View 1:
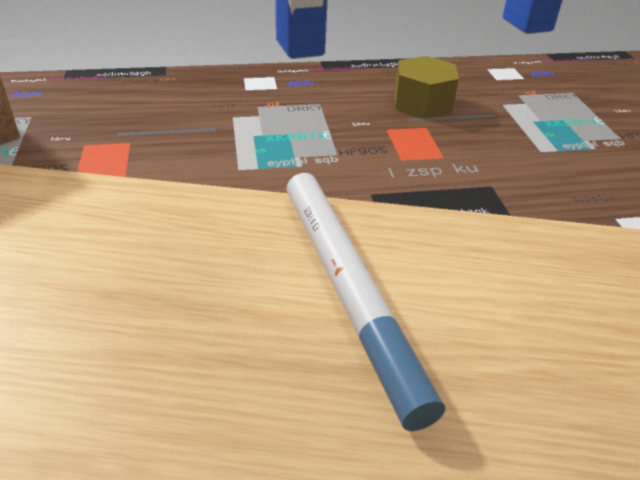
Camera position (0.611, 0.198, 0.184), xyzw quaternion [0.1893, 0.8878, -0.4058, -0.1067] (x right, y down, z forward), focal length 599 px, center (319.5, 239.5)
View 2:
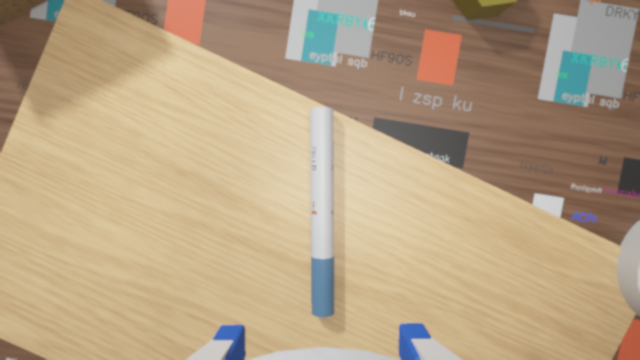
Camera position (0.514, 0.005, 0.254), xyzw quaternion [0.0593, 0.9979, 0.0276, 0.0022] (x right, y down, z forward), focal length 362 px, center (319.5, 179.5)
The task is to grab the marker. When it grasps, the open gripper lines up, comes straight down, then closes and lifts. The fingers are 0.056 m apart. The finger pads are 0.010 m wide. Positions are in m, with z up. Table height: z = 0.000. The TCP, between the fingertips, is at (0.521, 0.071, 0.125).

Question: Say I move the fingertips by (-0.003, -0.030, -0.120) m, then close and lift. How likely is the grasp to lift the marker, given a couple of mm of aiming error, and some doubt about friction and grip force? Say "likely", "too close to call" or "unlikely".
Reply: likely

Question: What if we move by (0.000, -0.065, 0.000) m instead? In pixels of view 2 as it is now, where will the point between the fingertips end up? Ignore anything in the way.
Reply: (300, 165)

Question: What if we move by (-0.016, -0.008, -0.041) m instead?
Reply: (352, 278)

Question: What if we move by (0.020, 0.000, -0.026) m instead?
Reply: (277, 316)
